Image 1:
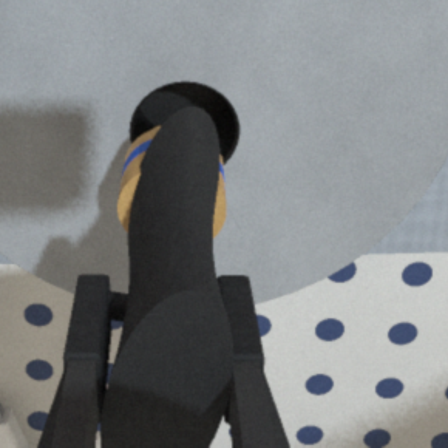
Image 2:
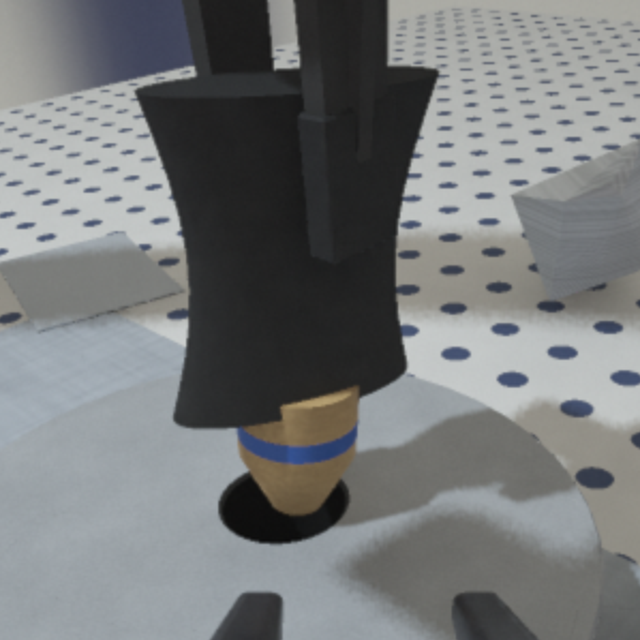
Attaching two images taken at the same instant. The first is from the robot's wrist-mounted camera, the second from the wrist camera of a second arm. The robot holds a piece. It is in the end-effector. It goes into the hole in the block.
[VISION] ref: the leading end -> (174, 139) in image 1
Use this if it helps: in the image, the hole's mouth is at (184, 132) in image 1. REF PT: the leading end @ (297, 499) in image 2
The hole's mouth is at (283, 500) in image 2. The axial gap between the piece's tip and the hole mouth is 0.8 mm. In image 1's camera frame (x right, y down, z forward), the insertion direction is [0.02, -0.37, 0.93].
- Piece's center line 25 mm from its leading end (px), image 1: (172, 193)
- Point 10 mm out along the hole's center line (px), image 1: (185, 149)
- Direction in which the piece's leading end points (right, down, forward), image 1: [0.06, -0.45, 0.89]
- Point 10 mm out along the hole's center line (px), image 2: (279, 466)
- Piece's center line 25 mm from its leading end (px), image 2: (297, 405)
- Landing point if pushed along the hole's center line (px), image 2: (297, 501)
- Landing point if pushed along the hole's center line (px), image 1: (174, 138)
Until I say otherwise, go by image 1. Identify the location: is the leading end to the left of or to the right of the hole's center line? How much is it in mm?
2.9 mm left
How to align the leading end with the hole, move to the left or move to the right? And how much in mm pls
2.9 mm right
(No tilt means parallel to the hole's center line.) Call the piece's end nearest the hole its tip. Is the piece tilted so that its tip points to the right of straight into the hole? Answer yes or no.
yes
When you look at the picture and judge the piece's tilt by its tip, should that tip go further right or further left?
The tip should go further left.
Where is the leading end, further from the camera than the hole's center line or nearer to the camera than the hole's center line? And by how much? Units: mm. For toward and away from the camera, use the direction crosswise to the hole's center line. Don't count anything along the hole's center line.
1.8 mm further
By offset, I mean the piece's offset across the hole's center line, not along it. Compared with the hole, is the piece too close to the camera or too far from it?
Too far
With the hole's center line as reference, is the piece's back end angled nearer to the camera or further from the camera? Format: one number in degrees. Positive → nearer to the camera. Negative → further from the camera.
-5
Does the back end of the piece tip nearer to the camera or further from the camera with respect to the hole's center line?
Further
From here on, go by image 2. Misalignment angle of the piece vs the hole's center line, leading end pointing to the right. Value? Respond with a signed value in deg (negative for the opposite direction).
-6
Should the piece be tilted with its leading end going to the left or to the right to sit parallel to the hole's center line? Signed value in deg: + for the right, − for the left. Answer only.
6
